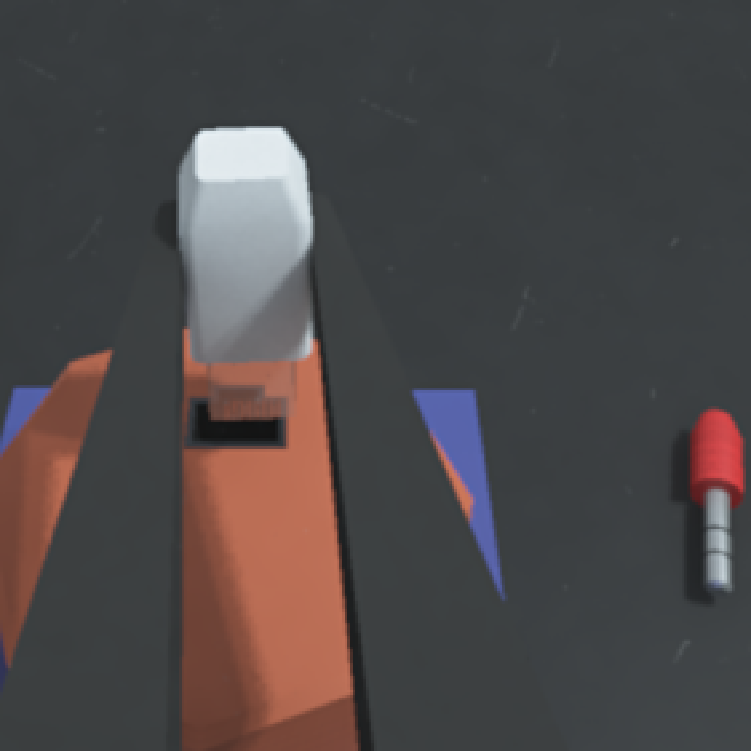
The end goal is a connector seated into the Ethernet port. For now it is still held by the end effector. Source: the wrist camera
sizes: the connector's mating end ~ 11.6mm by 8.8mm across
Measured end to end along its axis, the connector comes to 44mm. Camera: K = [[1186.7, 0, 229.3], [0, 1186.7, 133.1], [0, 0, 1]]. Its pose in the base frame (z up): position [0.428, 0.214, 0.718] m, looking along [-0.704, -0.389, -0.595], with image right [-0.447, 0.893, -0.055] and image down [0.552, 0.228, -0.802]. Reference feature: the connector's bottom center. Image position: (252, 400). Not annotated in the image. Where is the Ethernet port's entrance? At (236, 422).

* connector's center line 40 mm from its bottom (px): (242, 177)
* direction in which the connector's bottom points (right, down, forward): [0.04, 0.80, 0.60]
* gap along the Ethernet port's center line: 4 mm
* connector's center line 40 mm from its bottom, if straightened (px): (238, 176)
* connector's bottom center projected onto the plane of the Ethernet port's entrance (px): (254, 420)

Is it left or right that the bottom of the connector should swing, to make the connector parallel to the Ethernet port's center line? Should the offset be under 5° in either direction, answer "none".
none

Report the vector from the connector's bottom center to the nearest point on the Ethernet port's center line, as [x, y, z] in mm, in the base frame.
[1.2, -2.1, 0.0]

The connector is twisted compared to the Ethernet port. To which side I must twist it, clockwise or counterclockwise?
Clockwise

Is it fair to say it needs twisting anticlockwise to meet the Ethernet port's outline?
No

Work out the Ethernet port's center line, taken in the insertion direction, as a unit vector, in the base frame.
[0.00, 0.00, -1.00]

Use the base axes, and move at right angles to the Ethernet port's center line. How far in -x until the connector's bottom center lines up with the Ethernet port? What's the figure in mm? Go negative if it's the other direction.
-1

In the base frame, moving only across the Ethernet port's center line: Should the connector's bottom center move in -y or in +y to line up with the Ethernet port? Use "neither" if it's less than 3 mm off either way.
neither

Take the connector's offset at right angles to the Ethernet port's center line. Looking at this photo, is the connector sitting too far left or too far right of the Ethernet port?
It's sitting too far right.

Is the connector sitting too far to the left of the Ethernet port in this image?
No
